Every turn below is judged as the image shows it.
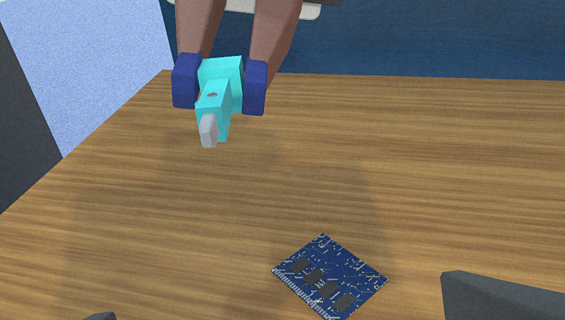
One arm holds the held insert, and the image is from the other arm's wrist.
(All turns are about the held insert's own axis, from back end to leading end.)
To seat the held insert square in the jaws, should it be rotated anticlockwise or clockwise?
clockwise
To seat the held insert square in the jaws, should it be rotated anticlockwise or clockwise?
clockwise
